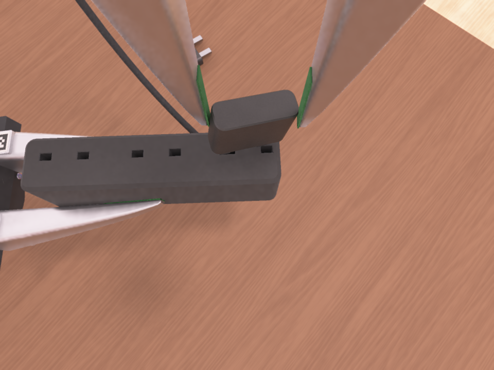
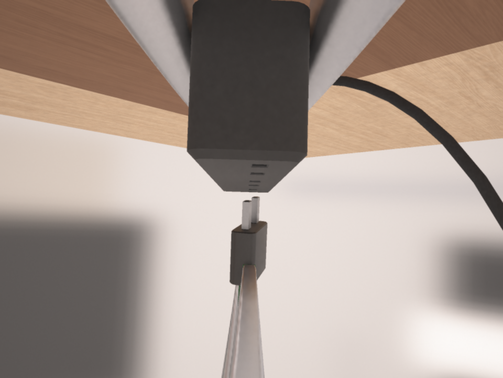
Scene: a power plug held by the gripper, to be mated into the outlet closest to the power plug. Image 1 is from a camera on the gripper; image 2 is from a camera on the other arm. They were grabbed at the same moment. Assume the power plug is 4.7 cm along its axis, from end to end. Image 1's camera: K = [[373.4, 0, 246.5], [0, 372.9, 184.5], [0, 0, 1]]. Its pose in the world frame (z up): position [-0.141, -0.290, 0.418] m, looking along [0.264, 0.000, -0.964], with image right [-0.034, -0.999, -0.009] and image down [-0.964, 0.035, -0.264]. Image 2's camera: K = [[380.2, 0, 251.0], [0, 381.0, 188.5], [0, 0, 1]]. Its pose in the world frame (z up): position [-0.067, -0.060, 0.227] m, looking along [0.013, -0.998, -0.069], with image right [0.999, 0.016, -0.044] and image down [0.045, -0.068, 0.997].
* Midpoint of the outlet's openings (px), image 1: [248, 149]
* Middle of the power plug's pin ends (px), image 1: [242, 147]
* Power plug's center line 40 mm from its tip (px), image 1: [253, 115]
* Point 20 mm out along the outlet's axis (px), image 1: [247, 135]
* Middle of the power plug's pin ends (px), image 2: [251, 198]
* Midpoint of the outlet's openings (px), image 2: [252, 190]
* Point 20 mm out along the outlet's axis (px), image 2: [251, 223]
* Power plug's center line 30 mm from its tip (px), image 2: [249, 247]
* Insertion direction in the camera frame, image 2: [0.03, -1.00, 0.07]
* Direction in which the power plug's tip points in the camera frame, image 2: [0.04, -1.00, -0.09]
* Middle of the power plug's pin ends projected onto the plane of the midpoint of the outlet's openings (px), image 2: [251, 190]
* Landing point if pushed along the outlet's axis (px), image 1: [242, 150]
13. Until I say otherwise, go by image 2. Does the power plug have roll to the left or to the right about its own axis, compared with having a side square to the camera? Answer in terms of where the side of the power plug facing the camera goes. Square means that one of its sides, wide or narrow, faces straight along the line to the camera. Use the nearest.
Left
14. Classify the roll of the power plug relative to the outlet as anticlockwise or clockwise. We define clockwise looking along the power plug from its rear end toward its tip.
Anticlockwise
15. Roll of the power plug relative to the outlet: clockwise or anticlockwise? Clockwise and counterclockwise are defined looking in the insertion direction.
Anticlockwise
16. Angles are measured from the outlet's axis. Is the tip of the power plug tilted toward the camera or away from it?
toward
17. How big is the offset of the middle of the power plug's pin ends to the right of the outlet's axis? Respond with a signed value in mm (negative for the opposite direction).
-0.3
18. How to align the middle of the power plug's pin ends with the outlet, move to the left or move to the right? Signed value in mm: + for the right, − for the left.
0.3
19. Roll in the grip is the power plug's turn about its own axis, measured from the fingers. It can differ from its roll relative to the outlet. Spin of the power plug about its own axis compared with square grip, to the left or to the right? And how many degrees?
Left, 17°
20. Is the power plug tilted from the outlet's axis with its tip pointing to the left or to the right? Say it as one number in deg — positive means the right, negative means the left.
1
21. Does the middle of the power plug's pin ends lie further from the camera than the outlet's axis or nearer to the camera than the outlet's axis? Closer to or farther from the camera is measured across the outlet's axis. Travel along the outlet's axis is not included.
Nearer
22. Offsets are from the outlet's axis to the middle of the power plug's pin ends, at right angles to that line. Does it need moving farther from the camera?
Yes.
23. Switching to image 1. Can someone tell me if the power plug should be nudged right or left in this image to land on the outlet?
It should be nudged right.
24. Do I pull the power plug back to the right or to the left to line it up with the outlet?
right
